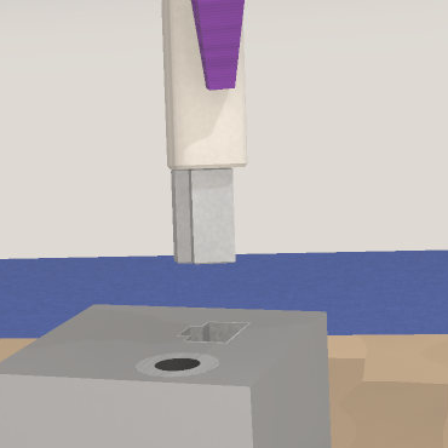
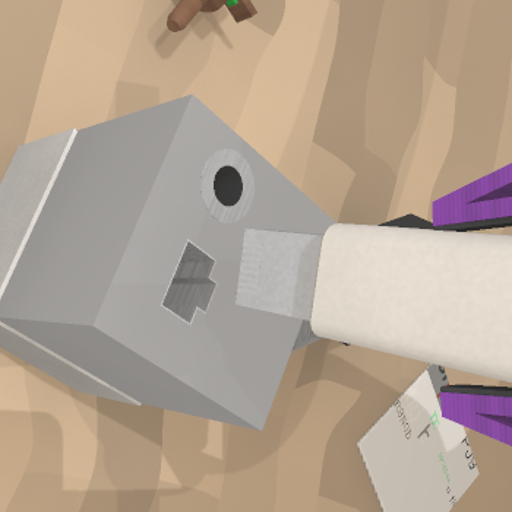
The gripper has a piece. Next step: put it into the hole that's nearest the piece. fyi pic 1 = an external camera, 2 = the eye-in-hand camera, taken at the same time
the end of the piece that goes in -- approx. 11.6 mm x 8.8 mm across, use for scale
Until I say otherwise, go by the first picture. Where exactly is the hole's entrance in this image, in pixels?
(217, 332)
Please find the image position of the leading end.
(209, 261)
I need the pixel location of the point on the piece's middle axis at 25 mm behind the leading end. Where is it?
(204, 105)
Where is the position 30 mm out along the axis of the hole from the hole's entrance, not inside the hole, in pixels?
(207, 151)
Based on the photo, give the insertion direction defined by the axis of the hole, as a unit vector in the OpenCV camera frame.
[0.06, 0.97, 0.25]
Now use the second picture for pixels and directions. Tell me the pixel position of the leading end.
(254, 266)
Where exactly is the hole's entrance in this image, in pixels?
(188, 282)
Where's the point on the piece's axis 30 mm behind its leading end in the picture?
(459, 298)
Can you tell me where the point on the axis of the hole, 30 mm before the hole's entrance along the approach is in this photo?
(359, 282)
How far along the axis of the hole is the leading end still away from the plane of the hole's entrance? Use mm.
12.6 mm
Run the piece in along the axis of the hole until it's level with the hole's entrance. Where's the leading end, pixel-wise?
(193, 268)
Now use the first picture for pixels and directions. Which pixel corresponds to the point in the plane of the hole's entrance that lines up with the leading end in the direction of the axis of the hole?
(213, 336)
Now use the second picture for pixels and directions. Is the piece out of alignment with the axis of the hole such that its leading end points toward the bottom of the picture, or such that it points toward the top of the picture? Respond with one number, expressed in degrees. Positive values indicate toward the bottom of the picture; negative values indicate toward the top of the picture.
-8
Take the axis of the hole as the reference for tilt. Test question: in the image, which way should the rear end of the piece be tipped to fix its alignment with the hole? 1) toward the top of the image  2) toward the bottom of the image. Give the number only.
1
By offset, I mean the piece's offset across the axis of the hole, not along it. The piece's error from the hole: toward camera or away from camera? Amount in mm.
Away from camera, 1.0 mm.
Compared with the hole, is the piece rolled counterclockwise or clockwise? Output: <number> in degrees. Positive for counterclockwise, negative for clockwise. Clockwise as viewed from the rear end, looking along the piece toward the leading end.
28
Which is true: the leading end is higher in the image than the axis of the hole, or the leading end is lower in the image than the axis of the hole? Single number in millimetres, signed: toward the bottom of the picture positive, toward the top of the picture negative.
-2.4
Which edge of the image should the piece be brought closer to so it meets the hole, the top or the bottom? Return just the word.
bottom
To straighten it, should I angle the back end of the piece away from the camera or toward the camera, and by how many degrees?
Away from the camera, 3 degrees
